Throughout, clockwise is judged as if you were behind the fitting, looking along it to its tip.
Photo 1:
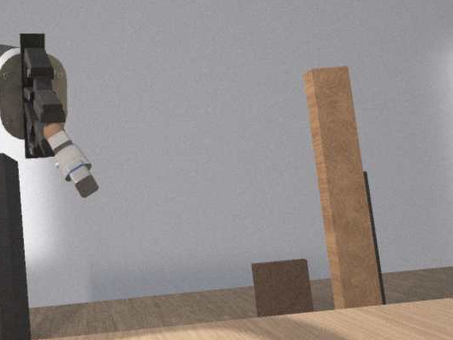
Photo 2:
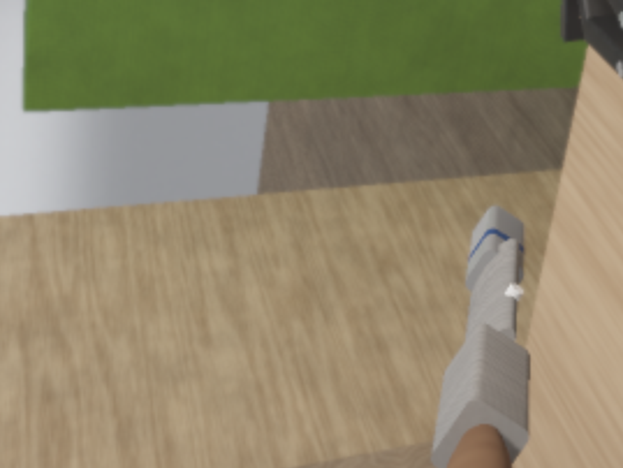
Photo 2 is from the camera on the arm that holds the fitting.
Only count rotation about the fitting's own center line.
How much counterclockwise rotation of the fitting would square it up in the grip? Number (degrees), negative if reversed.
29
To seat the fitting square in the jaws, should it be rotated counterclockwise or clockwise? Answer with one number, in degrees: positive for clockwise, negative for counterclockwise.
-29
